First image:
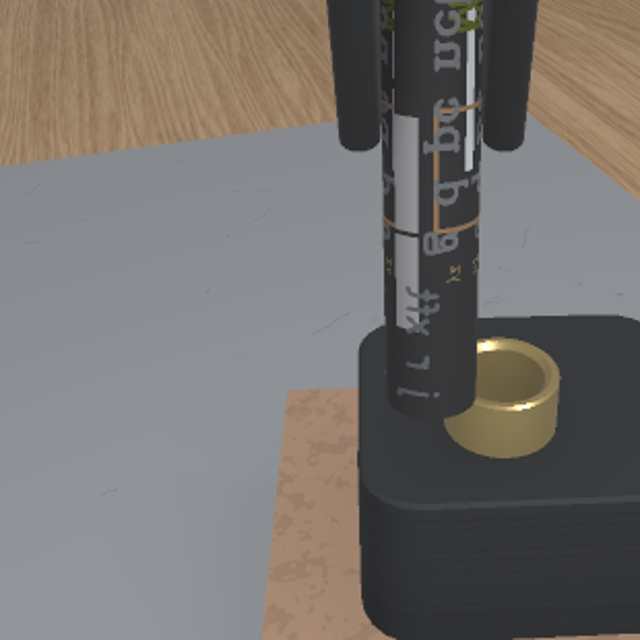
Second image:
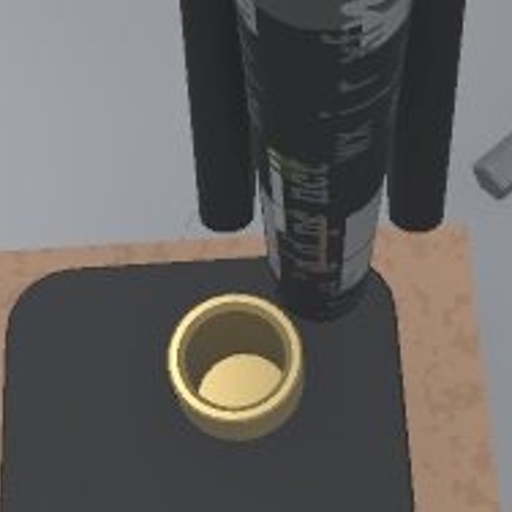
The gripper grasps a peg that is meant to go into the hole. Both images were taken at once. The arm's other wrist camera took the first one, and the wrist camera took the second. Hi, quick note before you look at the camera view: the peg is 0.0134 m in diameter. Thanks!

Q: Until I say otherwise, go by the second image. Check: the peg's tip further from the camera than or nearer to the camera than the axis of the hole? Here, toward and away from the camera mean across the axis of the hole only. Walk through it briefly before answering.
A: The second image: tip at [319, 274], hole at [234, 355]
The first image: tip at [430, 393], hole at [502, 370]
Let g be the gap along the axis, d the offset away from the second image's camera, and s the offset to the right in the second image
s ≈ 12.6 mm
In the second image it looks 8.3 mm out along the axis: 0.32 g + 0.94 d - 0.11 s = 8.3
In the first image it looks -4.2 mm out along the axis: 0.8 g - 0.59 d - 0.13 s = -4.2
Solving: g = 3.5 mm, d = 9.1 mm
Answer: Further
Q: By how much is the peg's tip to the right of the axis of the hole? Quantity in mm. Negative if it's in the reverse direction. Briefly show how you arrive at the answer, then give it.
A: Tip at [319, 274], hole at [234, 355]
Gap along the axis ≈ 3.6 mm
Pushed straight in, it lands at [319, 283]
Its miss has a component of 92.0 px to the right
Scale that way ≈ 7.3 px/mm
Offset = 92.0 / 7.3 = 12.6 mm
Answer: 12.6
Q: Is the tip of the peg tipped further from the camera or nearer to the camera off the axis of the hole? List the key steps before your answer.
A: If it were straight, the peg would be seen about 22° from end-on
It's seen about 15° from end-on
Its upper end leans 22 - 15 = 7° nearer to the camera, so its tip points further from the camera
Answer: Further
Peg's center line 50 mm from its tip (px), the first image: [431, 63]
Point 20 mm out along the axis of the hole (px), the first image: [508, 262]
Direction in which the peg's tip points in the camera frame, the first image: [0.00, 0.95, 0.31]
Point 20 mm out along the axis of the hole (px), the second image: [223, 304]
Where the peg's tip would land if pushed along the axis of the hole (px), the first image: [430, 413]
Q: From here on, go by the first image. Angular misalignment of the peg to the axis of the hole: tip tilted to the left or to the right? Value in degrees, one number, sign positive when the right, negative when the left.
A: 1
